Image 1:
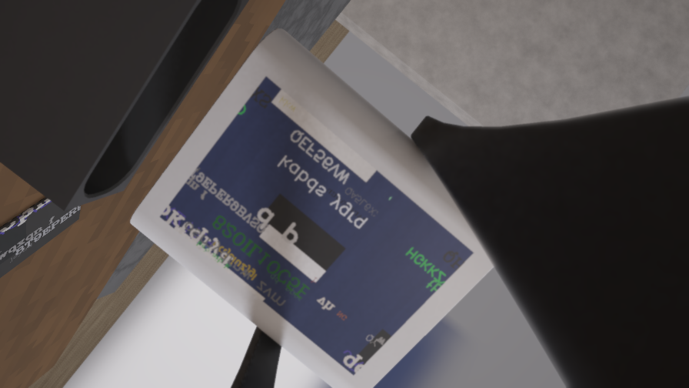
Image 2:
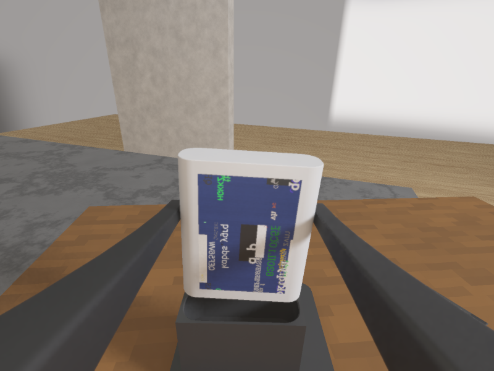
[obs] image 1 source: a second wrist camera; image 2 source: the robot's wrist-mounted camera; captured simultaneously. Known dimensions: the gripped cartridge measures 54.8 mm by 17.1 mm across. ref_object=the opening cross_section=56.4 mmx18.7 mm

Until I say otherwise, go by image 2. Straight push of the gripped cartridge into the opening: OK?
No. Tilt the gripped cartridge's tail end 2° to the left, pivoting on its leading end. Then push it straight in.
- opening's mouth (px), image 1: [163, 95]
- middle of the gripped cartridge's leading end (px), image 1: [207, 130]
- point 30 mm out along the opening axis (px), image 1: [272, 180]
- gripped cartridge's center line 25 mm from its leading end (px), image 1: [294, 203]
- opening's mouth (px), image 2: [241, 304]
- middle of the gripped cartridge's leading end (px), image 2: [242, 285]
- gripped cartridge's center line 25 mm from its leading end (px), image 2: [245, 242]
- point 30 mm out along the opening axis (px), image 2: [242, 255]
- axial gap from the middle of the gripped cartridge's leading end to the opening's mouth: 12.1 mm
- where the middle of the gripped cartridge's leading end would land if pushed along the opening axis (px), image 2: [241, 304]
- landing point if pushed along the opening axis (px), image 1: [163, 96]
